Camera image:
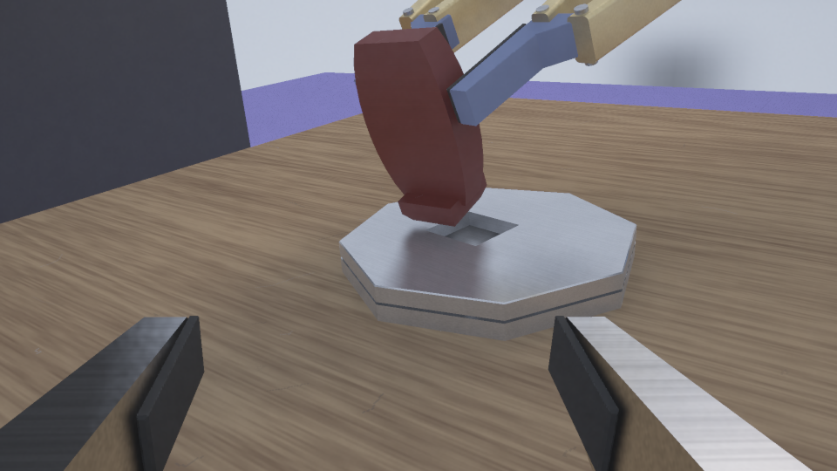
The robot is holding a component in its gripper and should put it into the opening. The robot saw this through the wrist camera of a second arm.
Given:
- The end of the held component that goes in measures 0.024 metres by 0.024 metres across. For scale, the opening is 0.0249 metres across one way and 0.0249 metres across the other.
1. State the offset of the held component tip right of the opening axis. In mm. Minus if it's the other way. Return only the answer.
-9
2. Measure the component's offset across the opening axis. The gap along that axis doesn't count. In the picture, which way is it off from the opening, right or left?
left
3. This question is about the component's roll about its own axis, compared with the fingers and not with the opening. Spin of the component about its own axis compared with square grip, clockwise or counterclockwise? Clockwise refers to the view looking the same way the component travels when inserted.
Counterclockwise
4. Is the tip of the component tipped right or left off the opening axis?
Right
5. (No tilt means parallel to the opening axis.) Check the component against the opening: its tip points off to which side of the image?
Right
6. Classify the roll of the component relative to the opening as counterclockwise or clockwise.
Counterclockwise
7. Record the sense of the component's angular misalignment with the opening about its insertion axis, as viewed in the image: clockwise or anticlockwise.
anticlockwise
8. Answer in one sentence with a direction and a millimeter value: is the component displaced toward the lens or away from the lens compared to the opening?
It is displaced 8 mm away from the lens.
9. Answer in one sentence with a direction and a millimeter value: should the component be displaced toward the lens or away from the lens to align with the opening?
It should be displaced 8 mm toward the lens.
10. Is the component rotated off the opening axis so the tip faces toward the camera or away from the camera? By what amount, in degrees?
Away, 13°
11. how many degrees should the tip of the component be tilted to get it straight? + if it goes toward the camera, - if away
+13°
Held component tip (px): (447, 208)
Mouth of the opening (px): (472, 227)
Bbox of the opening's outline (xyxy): [425, 211, 519, 246]
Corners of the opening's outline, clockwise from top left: (425, 230), (469, 211), (519, 224), (475, 246)
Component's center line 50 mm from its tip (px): (410, 88)
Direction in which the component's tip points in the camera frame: [0.27, 0.79, 0.55]
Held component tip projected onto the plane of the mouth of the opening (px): (447, 220)
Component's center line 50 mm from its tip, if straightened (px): (440, 74)
